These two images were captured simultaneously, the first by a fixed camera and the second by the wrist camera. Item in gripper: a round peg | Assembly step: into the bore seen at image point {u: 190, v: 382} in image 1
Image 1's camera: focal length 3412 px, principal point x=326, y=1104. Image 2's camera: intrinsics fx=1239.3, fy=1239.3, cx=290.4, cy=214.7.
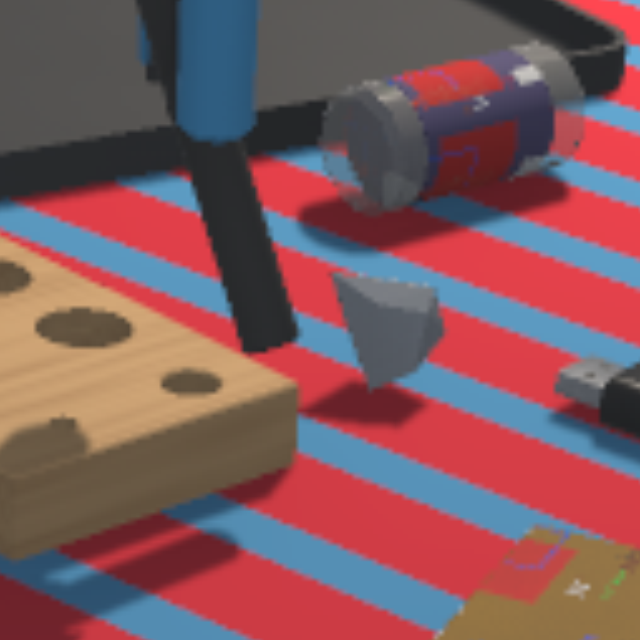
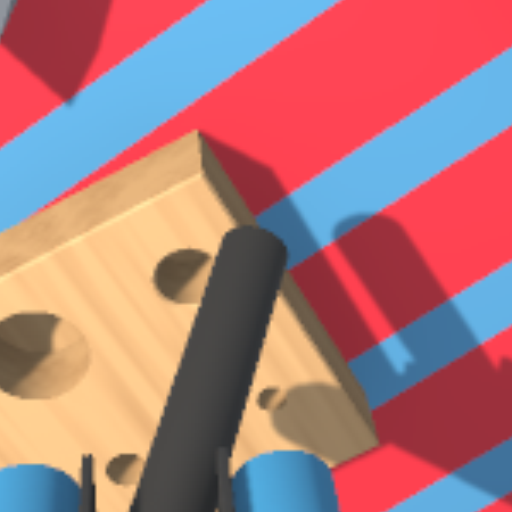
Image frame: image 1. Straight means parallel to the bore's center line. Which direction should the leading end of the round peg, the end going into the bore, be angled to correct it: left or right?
left
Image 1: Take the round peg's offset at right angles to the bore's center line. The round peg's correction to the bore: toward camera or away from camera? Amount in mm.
Away from camera, 6.8 mm.
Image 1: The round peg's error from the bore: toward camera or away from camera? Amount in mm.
Toward camera, 6.8 mm.
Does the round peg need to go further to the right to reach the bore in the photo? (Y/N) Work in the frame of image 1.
N
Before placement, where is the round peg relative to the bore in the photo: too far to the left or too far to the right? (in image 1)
It's too far to the right.
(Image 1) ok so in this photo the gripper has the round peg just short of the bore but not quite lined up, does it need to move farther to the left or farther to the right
farther to the left
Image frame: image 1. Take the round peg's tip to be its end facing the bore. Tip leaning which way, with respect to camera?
Toward the camera.
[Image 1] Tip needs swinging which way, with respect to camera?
Away from the camera.
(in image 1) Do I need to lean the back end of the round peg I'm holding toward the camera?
Yes.
